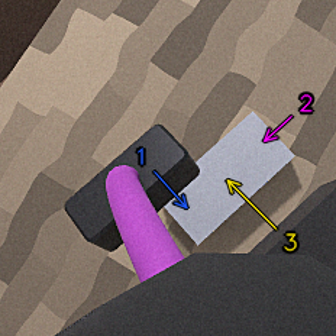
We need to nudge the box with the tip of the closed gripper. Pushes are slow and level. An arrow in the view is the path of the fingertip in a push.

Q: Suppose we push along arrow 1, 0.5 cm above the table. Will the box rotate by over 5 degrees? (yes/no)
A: yes
